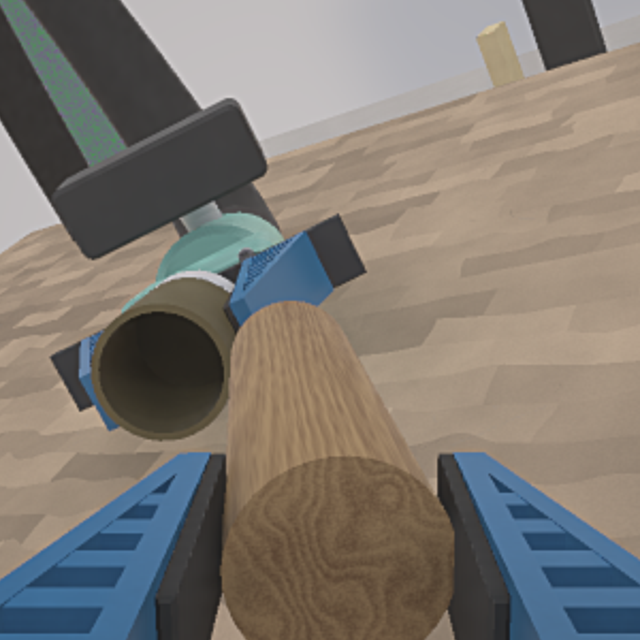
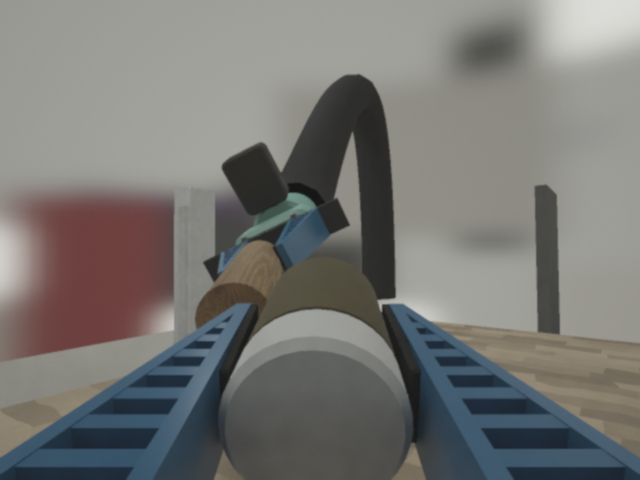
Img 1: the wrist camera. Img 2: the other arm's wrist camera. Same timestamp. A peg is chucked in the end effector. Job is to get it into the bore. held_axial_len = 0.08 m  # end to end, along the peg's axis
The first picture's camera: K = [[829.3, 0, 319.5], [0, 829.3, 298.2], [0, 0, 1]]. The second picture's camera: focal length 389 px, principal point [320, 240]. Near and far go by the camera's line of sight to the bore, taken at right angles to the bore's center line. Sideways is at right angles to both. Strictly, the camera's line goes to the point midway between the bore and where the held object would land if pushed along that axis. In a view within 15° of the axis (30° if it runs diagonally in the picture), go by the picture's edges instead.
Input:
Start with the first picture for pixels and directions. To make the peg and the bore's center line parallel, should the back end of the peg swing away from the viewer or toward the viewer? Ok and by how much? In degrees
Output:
3 deg away
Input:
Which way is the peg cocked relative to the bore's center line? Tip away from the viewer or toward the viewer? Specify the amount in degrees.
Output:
3 deg away
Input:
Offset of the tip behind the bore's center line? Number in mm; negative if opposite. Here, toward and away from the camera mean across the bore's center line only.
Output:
-16.4
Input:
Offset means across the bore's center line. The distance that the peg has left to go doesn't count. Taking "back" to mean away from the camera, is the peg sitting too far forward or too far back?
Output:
too far forward
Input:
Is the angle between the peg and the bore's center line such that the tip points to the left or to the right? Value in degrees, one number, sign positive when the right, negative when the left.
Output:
-5
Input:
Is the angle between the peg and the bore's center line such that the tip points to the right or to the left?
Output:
left
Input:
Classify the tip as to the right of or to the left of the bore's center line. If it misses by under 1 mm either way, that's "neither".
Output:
right
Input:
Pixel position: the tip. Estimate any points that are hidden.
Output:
[290, 359]
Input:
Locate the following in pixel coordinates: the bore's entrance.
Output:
[161, 373]
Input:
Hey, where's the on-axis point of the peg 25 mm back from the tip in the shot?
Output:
[300, 398]
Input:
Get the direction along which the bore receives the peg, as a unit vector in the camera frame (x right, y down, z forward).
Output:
[0.01, -0.18, 0.98]
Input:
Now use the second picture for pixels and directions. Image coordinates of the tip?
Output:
[234, 320]
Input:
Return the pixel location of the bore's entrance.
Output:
[323, 310]
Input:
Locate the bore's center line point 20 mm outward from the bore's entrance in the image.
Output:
[325, 286]
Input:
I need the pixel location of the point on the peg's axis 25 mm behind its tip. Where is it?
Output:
[245, 295]
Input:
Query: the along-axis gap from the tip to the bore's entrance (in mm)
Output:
8.8
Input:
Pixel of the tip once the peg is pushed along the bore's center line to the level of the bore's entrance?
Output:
[226, 333]
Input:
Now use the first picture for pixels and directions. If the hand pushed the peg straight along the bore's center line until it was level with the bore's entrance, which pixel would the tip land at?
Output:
[292, 348]
